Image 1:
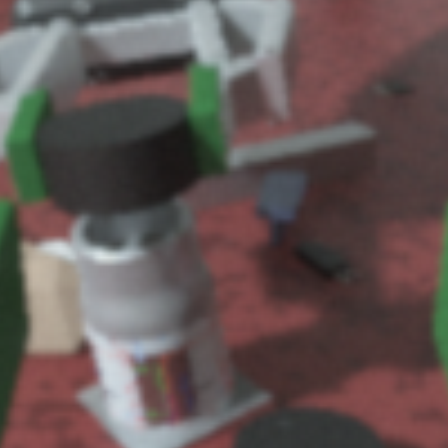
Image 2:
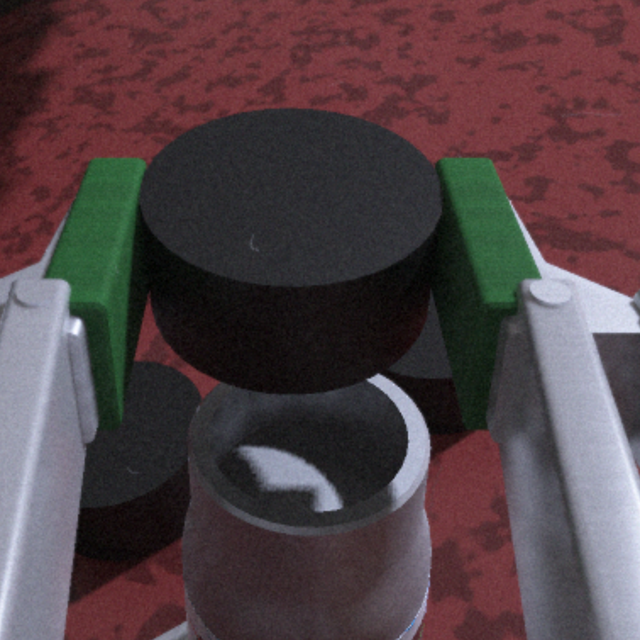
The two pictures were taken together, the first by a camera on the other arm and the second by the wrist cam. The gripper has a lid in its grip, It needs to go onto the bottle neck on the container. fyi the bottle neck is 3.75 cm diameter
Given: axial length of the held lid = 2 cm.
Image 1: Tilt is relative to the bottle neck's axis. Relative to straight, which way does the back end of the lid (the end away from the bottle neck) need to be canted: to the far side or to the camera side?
Camera side
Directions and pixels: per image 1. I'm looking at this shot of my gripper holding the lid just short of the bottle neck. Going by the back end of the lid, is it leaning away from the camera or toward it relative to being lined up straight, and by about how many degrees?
Away from the camera, 6°
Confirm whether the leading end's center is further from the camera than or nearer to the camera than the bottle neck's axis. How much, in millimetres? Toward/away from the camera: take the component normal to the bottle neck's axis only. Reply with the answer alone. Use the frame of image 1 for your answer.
12.4 mm nearer
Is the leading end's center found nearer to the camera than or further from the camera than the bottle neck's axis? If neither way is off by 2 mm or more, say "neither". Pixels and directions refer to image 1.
nearer
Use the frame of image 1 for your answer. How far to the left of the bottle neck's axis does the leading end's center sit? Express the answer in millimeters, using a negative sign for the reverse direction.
-0.8
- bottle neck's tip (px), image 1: x=131, y=223
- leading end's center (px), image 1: x=126, y=186
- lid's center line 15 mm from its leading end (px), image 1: x=116, y=136
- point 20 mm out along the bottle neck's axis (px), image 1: x=118, y=163
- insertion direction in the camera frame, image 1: [0.16, 0.85, 0.50]
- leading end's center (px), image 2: x=289, y=290
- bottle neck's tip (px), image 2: x=308, y=431
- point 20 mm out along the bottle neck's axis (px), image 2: x=310, y=329
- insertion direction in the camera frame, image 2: [0.00, 0.86, 0.51]
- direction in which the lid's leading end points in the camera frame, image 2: [0.00, 0.81, 0.59]
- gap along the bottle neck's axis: 18.1 mm
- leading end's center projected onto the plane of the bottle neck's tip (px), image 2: x=289, y=378
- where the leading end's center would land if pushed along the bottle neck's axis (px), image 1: x=139, y=241
